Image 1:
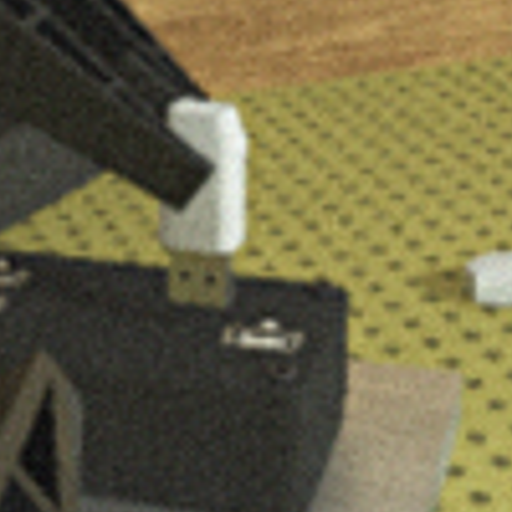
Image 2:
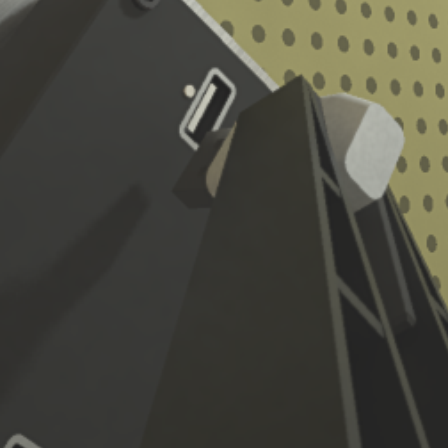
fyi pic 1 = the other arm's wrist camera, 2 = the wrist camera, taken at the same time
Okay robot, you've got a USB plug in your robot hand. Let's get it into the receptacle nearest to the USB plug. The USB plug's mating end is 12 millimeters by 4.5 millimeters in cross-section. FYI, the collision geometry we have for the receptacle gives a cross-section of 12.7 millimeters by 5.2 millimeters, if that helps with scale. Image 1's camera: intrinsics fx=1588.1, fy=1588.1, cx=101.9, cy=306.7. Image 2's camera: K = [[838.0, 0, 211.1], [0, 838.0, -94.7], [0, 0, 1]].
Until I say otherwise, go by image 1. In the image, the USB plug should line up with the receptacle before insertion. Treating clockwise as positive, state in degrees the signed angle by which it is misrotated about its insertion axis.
+4.2°
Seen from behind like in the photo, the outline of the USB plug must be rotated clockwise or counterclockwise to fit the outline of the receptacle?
counterclockwise
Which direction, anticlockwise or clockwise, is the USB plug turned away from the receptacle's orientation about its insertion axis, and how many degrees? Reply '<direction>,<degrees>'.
clockwise,4.2
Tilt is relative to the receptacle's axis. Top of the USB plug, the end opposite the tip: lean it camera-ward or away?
Camera-ward
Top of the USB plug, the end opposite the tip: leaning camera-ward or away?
Away
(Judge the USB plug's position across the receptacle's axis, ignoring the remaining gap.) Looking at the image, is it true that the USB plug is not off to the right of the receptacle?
Yes
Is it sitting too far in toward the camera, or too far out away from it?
Too far out away from it
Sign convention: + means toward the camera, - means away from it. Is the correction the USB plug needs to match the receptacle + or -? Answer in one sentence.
The correction is +.
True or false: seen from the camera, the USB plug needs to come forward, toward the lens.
True
